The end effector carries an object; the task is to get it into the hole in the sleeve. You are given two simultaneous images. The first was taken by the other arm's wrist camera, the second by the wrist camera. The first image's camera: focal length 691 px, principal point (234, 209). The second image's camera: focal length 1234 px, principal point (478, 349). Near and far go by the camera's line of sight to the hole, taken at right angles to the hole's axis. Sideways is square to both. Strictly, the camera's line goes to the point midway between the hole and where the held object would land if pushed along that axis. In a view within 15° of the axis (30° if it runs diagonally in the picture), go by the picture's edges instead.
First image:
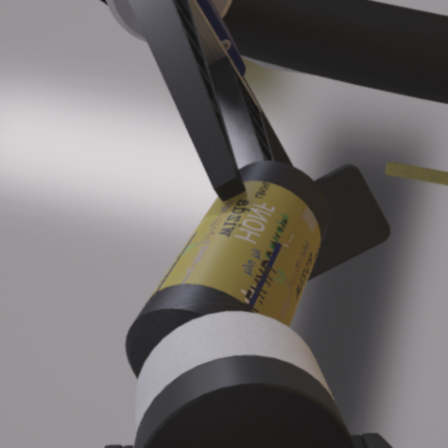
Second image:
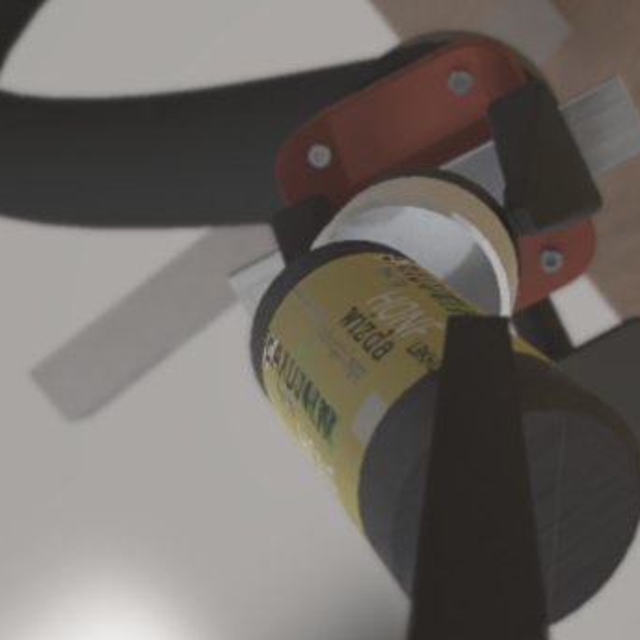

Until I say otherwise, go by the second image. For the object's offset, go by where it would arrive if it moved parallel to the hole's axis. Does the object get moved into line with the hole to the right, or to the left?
right

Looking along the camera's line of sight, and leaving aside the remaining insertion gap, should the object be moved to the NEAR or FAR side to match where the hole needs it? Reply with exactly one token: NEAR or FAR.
NEAR

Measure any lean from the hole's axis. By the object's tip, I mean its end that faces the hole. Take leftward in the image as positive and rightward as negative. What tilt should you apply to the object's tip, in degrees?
-25.4°

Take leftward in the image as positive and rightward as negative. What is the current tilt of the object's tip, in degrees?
25.4°
